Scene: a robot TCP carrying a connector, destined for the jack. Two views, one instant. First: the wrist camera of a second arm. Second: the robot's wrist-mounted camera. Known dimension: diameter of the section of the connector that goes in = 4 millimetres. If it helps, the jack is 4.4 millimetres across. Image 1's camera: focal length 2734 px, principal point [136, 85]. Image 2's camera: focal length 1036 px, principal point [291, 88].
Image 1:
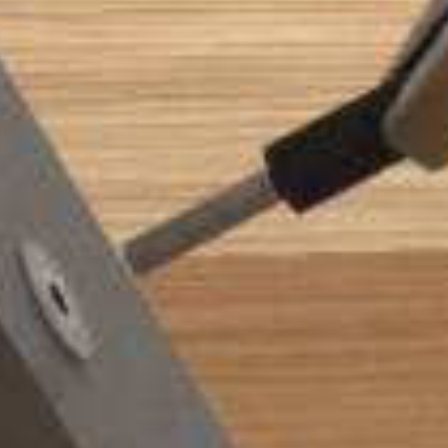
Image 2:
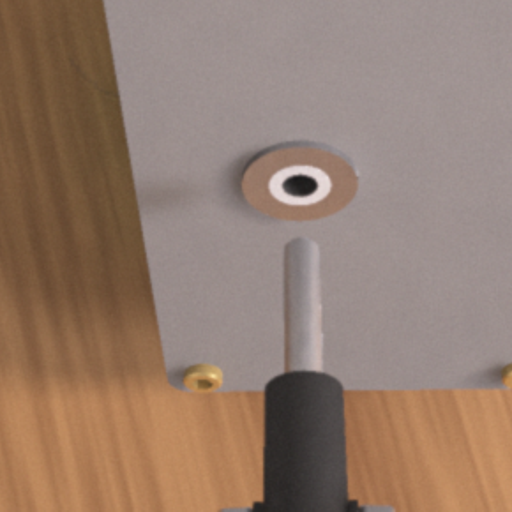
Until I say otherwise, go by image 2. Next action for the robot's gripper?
It's lined up and straight, so slide it straight in.
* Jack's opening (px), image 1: [58, 299]
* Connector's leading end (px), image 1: [129, 261]
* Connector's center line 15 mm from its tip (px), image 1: [255, 194]
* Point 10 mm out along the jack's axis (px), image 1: [141, 255]
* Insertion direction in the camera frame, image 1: [-0.86, 0.47, 0.18]
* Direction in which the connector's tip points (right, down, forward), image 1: [-0.86, 0.47, 0.18]
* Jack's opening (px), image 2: [300, 185]
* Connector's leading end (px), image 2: [301, 244]
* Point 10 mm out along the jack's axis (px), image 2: [301, 254]
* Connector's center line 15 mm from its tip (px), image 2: [303, 363]
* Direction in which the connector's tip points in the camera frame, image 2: [-0.01, -0.71, 0.70]
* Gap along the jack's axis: 8.6 mm
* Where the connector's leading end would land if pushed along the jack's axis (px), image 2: [300, 185]
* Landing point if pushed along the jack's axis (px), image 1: [58, 299]
